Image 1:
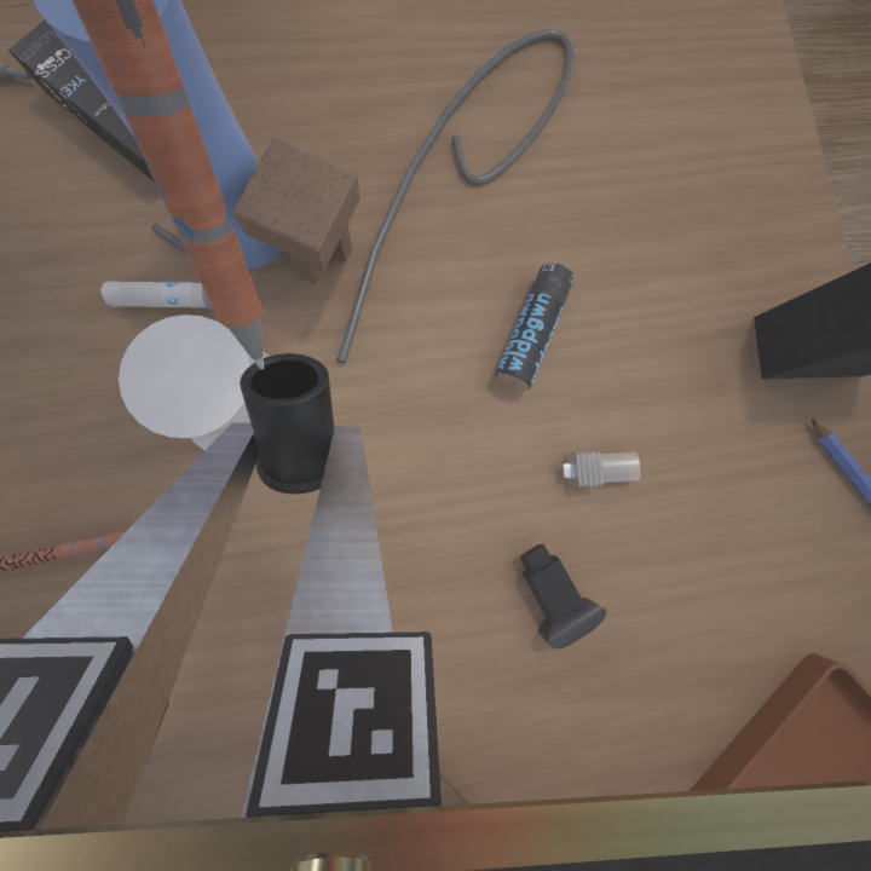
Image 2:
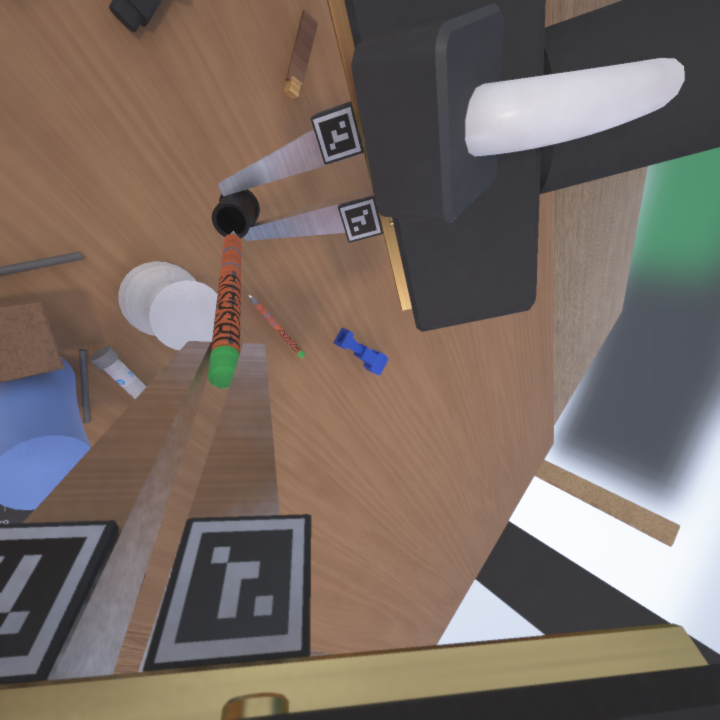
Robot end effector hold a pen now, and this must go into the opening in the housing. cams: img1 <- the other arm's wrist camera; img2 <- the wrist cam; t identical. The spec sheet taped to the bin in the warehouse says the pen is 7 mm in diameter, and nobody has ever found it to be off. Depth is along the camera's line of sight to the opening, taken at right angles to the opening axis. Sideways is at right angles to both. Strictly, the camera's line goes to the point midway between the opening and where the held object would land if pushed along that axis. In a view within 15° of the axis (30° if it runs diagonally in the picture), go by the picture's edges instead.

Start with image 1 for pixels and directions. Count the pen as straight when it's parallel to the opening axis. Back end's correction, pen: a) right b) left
a
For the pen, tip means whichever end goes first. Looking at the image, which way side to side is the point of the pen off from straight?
Right
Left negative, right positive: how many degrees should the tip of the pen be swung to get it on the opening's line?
-6°
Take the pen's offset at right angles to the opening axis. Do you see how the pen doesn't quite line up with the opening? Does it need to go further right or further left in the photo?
It needs to go further right.
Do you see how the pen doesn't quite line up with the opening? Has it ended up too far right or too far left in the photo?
It's ended up too far left.
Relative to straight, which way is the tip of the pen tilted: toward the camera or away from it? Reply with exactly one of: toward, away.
away
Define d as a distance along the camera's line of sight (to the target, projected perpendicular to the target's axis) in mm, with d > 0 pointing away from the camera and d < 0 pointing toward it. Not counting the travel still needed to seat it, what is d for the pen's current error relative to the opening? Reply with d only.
2.0
